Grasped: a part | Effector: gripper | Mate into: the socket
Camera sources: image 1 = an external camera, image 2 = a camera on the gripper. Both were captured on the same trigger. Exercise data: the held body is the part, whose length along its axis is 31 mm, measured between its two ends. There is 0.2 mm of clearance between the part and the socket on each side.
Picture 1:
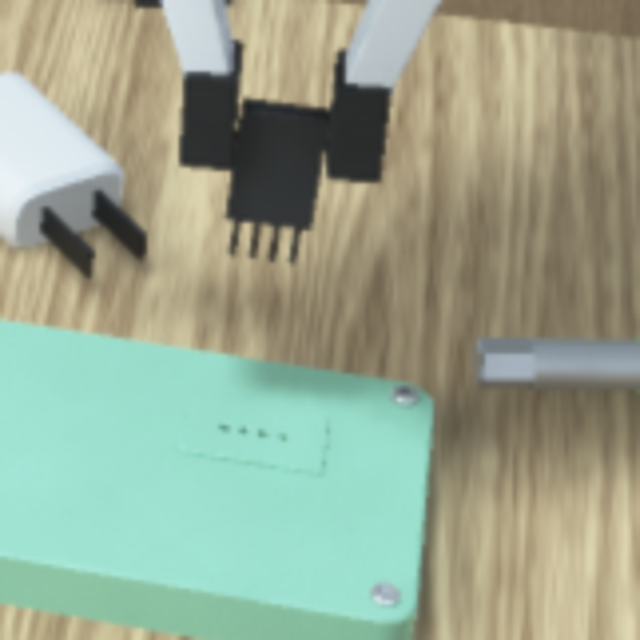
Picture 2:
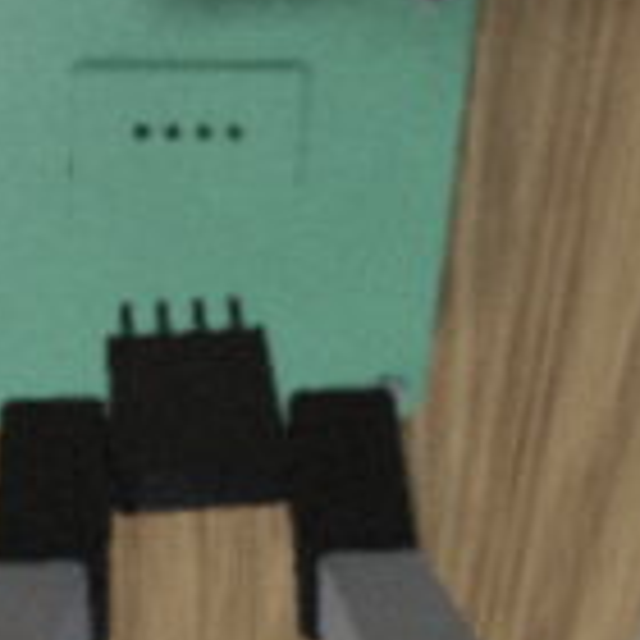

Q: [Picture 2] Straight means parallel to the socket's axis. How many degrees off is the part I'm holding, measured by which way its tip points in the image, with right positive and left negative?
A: -2°
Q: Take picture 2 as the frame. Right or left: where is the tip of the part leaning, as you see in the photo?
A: left
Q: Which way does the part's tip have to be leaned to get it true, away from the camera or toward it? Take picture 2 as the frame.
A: Toward
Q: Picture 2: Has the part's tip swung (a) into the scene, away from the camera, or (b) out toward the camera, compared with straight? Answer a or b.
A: a
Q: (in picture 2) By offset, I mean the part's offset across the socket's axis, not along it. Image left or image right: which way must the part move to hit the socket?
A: Image right
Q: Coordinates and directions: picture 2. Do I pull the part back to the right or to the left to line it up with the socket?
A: right
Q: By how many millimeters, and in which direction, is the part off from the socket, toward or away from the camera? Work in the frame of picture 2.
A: 2.0 mm toward the camera
